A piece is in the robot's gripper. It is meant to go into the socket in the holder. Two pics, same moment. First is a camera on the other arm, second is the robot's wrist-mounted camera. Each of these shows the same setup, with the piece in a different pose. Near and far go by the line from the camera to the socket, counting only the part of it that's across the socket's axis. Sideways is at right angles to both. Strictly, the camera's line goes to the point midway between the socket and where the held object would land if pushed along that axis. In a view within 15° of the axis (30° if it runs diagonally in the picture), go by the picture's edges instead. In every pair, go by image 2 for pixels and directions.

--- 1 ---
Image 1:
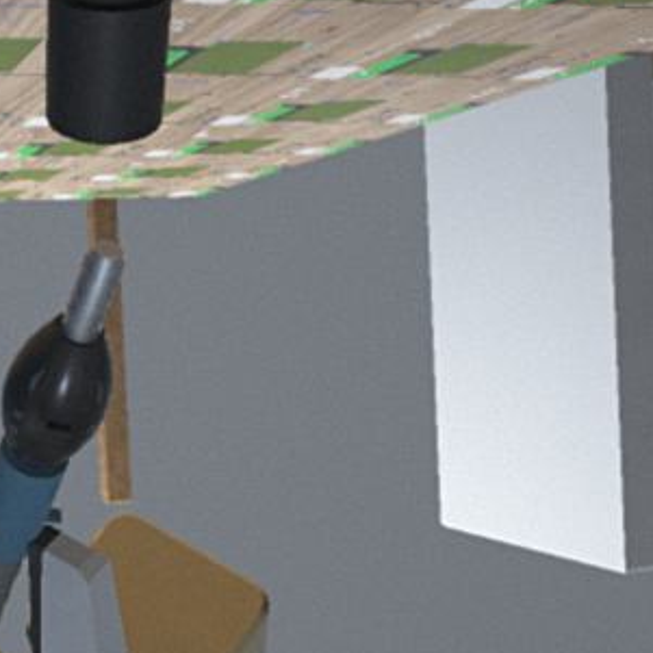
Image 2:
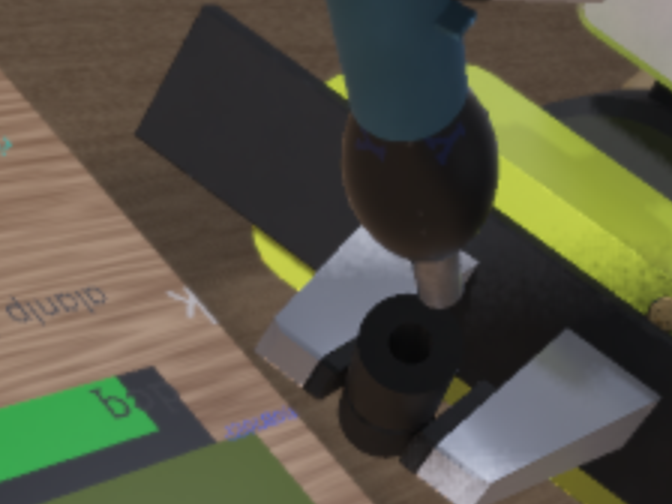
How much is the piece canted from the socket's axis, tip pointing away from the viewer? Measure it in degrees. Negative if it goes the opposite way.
-1

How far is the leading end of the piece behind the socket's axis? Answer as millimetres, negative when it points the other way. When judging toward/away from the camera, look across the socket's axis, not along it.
-0.2

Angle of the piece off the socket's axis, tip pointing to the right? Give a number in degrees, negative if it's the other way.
+14

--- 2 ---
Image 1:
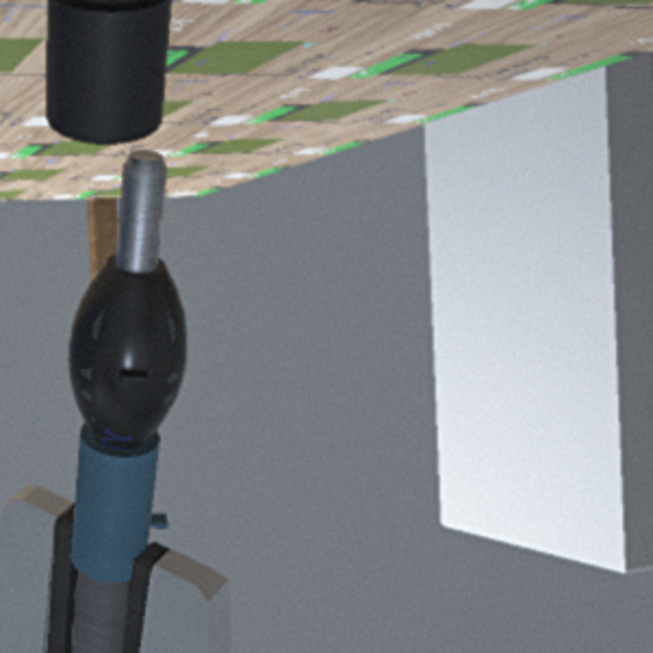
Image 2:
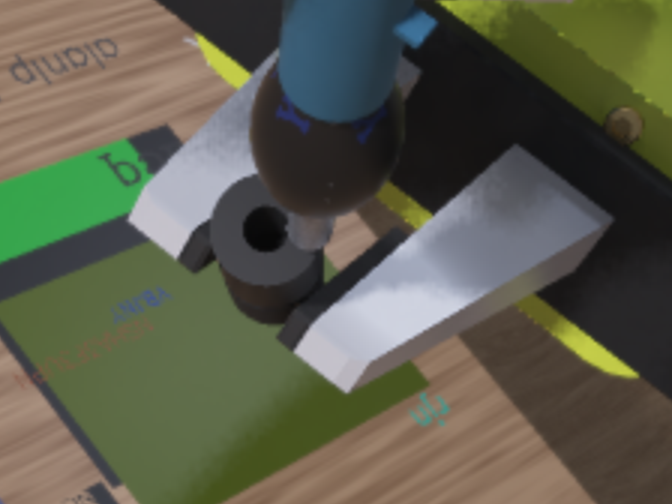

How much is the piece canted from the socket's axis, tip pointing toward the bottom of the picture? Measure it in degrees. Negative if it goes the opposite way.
+10

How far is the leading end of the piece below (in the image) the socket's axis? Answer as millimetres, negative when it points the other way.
+1.1

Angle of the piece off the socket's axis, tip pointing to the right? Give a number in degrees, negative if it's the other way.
-5

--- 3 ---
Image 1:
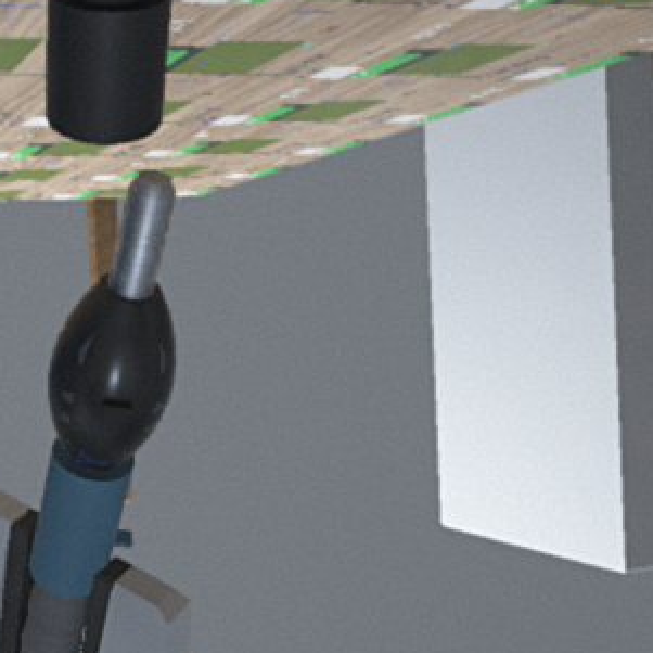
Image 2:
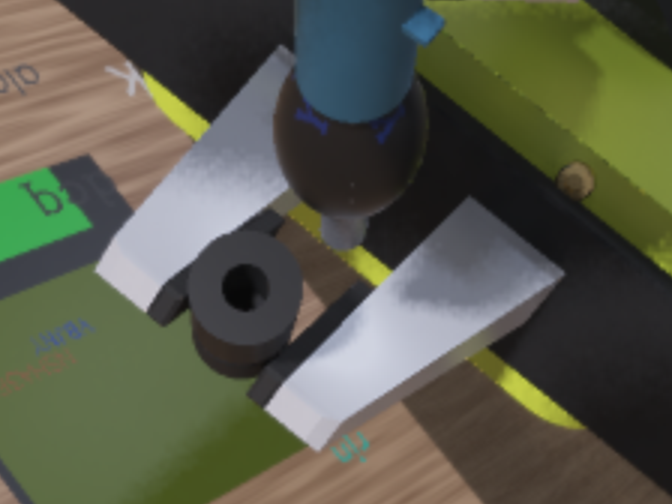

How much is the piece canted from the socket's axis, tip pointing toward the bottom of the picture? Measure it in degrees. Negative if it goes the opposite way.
+9

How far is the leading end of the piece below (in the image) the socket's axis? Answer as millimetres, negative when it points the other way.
-4.7

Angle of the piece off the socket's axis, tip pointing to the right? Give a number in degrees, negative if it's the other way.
+3

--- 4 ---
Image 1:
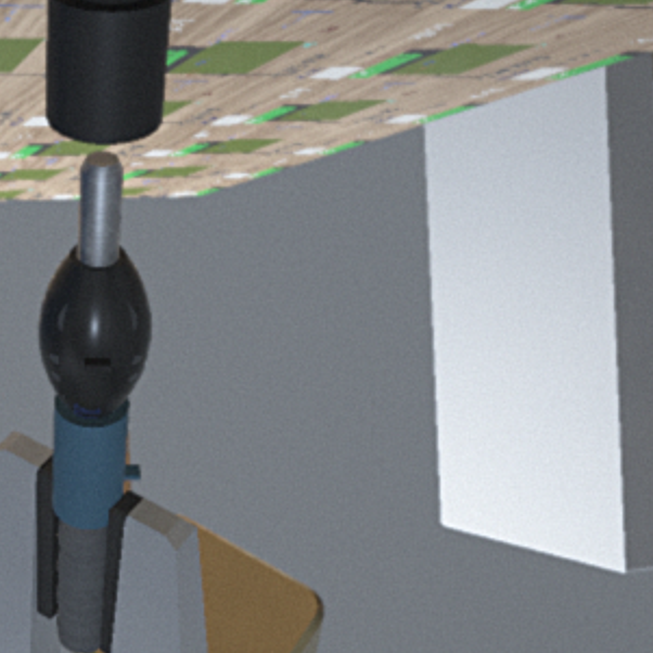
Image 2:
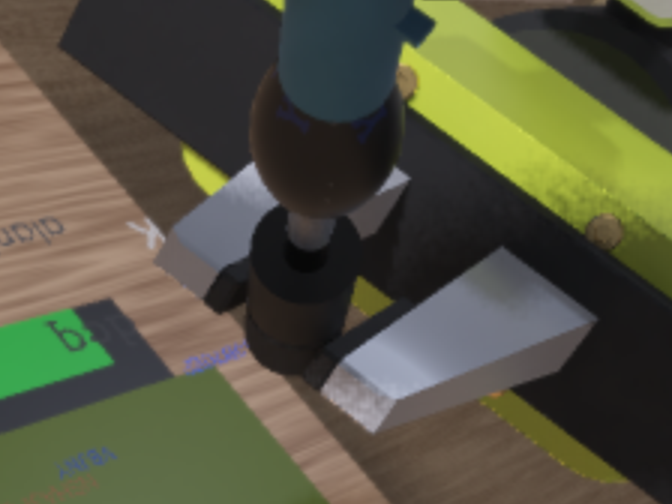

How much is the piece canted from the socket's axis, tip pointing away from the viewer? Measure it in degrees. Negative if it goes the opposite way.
0

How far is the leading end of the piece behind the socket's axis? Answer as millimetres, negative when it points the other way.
0.0

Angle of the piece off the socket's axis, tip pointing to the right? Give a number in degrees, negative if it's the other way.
0

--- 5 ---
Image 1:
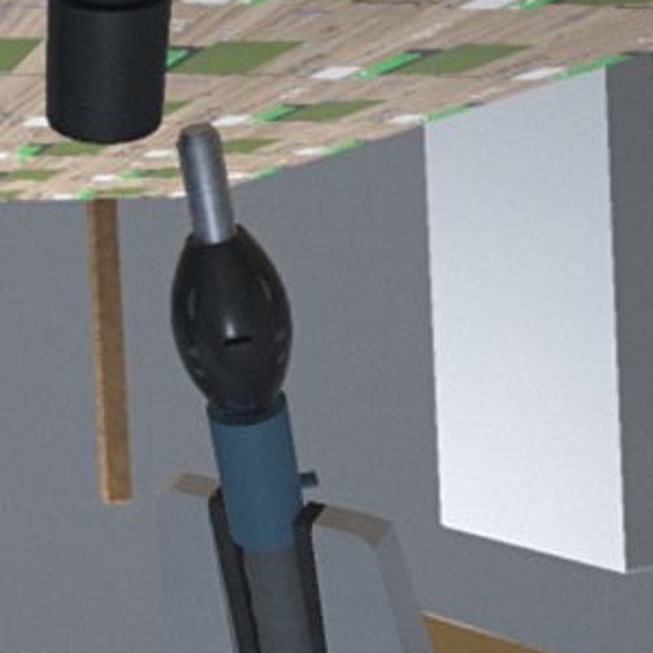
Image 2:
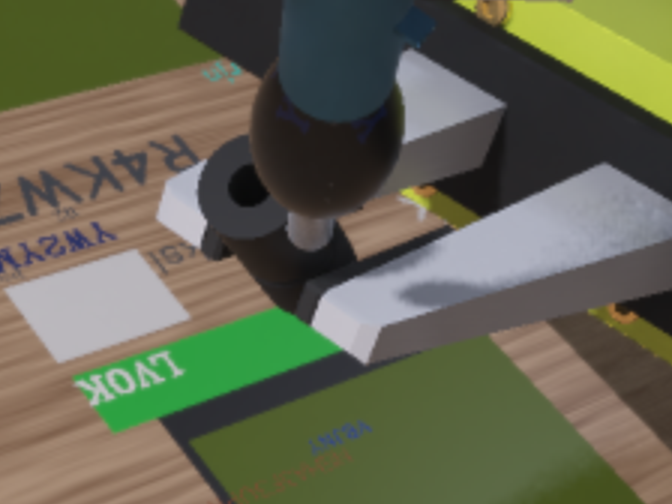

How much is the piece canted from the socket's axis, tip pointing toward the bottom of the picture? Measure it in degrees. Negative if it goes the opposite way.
0

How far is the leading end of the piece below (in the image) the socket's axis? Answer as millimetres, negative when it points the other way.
+6.0

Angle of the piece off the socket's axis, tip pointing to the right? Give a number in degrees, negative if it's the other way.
-18
